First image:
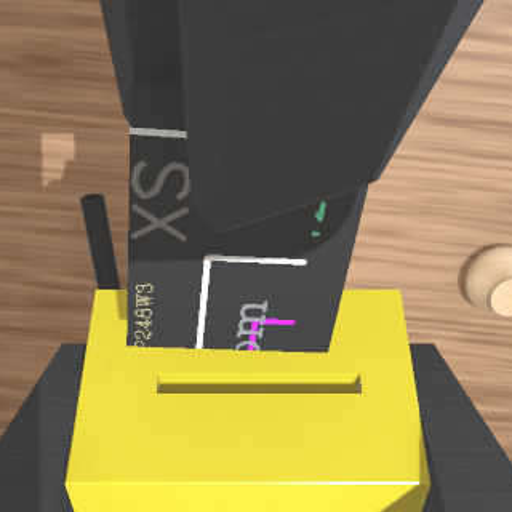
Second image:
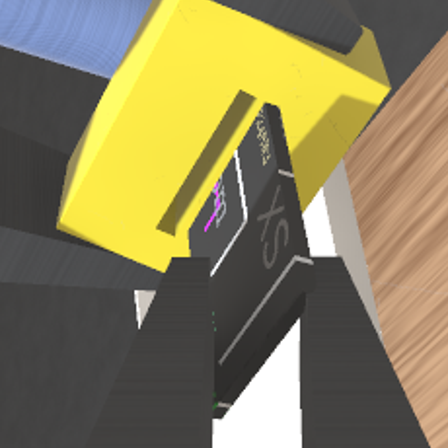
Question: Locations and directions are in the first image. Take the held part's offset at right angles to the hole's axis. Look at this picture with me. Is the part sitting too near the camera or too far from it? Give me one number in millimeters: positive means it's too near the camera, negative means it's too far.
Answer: -1.8 mm

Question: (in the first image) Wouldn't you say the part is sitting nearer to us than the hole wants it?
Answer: No

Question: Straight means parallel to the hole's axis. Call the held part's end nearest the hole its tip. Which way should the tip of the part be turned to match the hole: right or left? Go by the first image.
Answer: Right

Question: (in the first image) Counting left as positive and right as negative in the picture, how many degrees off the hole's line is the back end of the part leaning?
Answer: -7°

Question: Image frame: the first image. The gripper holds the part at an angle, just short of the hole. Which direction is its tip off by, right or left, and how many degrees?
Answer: Left, 7 degrees

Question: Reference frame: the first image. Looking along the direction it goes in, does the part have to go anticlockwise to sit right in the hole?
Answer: No

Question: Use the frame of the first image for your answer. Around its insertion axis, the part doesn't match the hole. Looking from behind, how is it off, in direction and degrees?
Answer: Counter-clockwise by 4°

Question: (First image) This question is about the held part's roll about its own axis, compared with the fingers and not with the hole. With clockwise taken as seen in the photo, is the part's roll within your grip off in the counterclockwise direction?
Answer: No

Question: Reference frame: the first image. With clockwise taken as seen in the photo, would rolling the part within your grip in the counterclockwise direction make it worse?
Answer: No

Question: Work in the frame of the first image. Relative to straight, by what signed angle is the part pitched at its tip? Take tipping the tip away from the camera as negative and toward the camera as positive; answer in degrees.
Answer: +8°

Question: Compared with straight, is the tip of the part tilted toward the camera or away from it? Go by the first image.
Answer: The tip is tilted 8° toward the camera.

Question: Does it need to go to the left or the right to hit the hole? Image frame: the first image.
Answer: right

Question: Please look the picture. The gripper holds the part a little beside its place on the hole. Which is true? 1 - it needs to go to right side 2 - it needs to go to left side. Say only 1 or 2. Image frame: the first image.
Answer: 1
